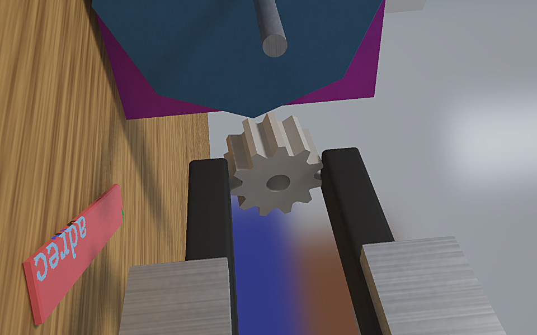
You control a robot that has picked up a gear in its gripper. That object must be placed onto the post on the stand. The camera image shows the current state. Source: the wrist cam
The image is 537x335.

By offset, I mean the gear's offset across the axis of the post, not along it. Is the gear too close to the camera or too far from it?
Too far
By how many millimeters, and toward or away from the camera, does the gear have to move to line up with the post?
34.4 mm toward the camera.
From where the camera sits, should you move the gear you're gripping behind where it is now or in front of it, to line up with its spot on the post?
In front
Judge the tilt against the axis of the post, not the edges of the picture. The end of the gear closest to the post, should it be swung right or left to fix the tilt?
It should be swung right.
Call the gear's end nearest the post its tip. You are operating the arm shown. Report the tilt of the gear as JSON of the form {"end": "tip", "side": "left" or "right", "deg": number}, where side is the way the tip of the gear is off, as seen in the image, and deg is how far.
{"end": "tip", "side": "left", "deg": 4.9}
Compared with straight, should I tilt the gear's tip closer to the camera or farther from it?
Farther from the camera.
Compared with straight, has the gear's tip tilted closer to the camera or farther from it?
Closer to the camera.
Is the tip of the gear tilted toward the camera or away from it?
toward
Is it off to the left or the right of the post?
left
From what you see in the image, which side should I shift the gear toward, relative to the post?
The right
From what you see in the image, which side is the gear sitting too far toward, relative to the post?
The left
